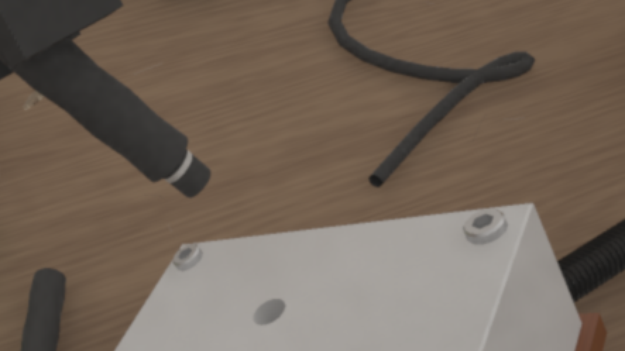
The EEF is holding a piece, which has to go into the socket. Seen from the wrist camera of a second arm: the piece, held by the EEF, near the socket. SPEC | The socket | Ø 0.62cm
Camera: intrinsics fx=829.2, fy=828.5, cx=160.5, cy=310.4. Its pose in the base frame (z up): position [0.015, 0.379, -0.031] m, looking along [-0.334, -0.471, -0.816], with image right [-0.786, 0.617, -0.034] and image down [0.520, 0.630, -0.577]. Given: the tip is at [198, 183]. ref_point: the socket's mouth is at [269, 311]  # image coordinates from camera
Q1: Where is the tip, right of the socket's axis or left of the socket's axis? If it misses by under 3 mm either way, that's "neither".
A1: neither
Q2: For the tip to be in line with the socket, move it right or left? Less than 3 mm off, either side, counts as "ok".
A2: ok
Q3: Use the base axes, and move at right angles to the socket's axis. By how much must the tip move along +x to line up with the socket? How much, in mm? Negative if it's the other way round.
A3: +0.7
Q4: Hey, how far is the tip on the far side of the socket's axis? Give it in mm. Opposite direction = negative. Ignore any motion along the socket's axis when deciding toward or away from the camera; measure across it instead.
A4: -3.5
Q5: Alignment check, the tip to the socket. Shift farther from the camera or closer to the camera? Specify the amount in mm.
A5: farther, 3.5 mm
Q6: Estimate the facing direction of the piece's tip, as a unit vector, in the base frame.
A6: [-0.46, 0.56, -0.68]
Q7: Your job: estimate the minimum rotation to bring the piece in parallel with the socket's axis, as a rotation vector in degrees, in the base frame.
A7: [-7, -13, -6]
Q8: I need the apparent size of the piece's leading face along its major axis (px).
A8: 37 px
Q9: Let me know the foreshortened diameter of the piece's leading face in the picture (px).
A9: 14 px
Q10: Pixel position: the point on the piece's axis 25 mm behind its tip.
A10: [66, 76]
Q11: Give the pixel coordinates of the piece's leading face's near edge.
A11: [203, 189]
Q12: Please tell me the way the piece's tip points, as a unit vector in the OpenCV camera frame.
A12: [0.73, 0.51, 0.45]
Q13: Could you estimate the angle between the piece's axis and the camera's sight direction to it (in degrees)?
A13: 66.6°
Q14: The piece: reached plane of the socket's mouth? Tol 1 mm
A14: no
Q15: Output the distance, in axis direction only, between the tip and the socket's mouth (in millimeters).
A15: 29.0 mm
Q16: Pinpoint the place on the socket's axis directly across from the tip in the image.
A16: [181, 183]
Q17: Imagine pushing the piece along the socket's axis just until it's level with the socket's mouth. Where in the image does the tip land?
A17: [286, 314]
